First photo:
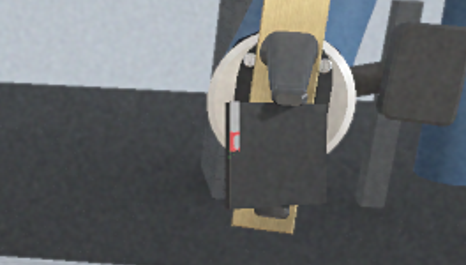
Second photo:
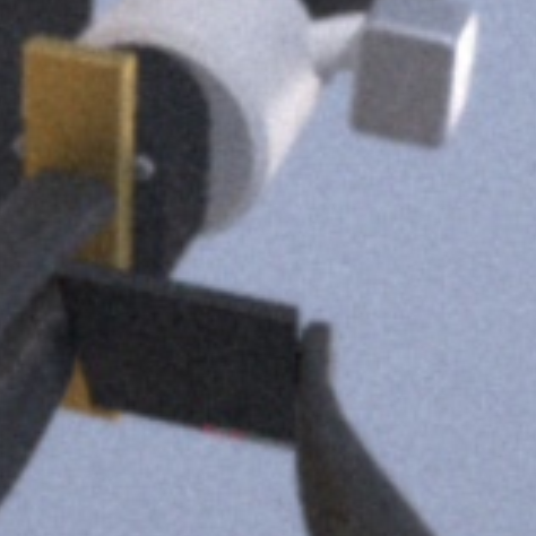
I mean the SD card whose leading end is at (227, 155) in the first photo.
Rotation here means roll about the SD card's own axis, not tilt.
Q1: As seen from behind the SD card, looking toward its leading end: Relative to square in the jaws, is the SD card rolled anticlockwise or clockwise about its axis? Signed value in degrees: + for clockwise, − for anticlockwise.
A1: 11

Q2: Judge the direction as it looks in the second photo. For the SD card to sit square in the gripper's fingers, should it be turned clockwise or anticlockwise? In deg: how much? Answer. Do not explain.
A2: 11° anticlockwise

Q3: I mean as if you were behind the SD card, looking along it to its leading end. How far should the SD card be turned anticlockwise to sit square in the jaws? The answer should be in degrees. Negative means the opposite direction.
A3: 11

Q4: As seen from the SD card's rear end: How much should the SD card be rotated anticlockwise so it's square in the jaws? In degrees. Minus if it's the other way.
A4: 11

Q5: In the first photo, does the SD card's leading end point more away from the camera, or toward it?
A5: toward
